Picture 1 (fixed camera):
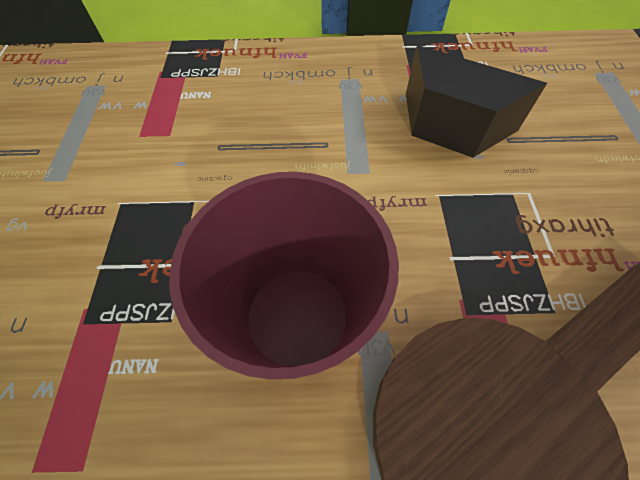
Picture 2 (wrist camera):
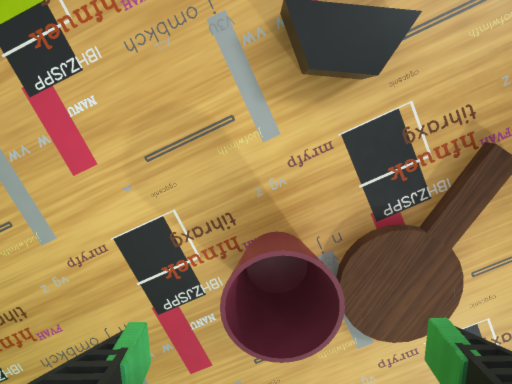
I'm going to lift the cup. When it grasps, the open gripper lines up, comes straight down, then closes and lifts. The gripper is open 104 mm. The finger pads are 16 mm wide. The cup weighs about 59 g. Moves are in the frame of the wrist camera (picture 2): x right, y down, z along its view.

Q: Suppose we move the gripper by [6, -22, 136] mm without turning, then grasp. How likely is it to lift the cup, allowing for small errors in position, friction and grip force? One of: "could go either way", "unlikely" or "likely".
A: unlikely
